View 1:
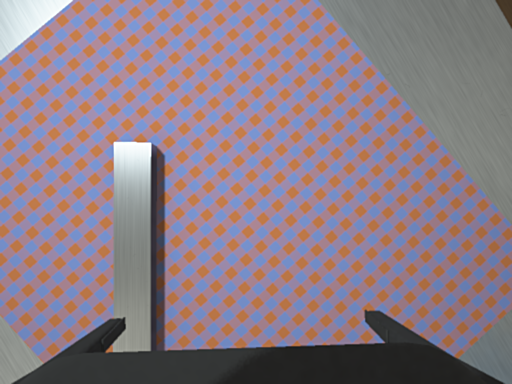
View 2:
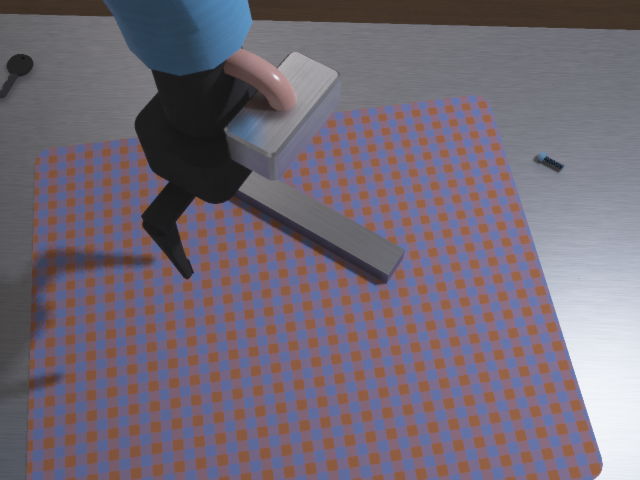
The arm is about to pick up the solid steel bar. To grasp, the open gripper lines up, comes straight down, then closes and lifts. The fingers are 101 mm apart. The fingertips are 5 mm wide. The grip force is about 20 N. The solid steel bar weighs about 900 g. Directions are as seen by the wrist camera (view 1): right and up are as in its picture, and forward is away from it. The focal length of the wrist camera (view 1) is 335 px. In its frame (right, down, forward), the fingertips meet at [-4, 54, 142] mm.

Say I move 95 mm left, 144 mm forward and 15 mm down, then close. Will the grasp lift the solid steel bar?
Yes

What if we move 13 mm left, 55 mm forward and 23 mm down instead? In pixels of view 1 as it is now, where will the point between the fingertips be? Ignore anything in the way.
[228, 322]

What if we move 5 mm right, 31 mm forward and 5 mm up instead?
[258, 286]

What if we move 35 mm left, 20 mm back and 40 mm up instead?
[149, 230]

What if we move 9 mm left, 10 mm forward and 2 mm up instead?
[227, 306]

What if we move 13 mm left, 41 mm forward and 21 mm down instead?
[224, 329]

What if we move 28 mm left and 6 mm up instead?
[181, 305]

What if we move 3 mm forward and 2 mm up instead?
[246, 310]

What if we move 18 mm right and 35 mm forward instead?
[283, 294]
